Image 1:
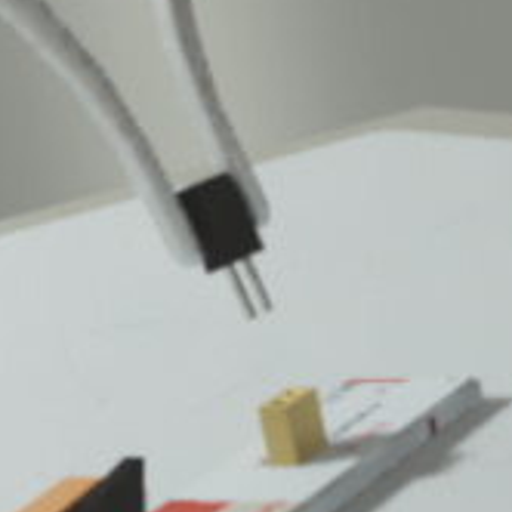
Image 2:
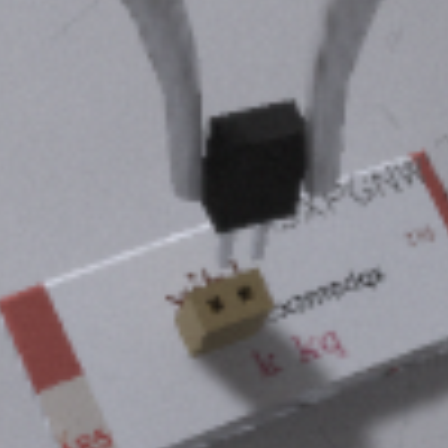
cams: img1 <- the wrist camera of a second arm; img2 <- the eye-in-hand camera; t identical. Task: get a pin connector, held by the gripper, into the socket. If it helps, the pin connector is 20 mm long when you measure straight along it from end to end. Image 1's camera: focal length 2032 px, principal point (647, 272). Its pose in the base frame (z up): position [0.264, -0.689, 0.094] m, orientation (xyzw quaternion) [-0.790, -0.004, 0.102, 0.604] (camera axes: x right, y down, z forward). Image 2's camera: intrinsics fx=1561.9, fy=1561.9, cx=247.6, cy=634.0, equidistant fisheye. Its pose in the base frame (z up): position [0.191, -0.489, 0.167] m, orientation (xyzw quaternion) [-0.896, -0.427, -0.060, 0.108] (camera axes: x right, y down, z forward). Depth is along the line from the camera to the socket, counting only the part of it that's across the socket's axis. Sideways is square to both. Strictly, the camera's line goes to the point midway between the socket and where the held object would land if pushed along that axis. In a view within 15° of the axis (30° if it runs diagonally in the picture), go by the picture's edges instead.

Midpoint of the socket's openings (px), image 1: (286, 397)
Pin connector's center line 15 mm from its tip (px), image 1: (215, 215)
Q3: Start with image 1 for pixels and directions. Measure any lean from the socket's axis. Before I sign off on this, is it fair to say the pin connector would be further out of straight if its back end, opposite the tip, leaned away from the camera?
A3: Yes
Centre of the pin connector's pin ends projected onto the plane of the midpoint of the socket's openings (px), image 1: (279, 401)
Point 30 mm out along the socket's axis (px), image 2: (296, 183)
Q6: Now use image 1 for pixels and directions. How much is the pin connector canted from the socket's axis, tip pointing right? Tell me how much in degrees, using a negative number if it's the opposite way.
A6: +12
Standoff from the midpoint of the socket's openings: 12.7 mm
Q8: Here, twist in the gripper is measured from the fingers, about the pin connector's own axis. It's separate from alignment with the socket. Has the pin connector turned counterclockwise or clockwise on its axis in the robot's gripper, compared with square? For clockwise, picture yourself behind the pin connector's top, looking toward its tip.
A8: Counterclockwise
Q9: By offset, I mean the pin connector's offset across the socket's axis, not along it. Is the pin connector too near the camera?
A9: Yes
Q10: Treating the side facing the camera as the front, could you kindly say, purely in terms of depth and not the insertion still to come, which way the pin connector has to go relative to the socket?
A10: Toward the back
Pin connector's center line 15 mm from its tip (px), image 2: (255, 160)
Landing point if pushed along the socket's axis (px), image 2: (216, 304)
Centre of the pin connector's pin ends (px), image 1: (260, 314)
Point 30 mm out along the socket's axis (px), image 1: (242, 190)
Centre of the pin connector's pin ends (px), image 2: (239, 260)
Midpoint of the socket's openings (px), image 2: (231, 299)
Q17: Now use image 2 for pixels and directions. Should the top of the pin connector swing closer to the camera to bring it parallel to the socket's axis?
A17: Yes
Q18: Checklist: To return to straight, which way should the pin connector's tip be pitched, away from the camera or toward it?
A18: The tip should be pitched 12° away from the camera.
